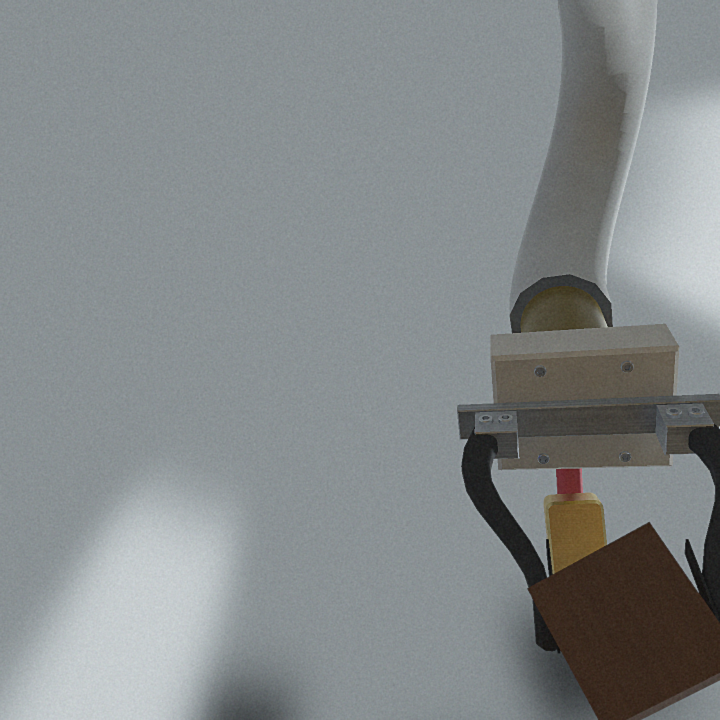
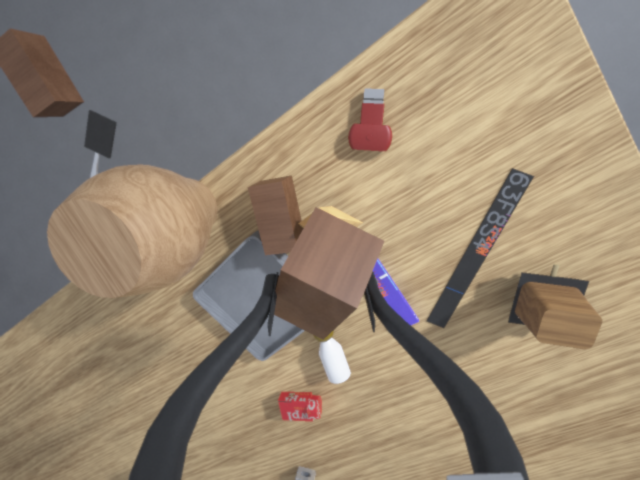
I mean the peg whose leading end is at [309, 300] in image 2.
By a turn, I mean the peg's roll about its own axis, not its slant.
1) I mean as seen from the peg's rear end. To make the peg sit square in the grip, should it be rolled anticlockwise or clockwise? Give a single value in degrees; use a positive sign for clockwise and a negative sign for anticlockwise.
-26
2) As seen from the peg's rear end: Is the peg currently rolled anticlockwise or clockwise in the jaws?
clockwise
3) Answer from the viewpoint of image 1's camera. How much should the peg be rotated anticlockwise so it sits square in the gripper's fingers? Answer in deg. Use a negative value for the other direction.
-26
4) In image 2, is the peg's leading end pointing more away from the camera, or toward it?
away
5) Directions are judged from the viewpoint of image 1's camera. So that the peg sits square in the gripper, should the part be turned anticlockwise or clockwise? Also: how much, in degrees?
clockwise, 26°
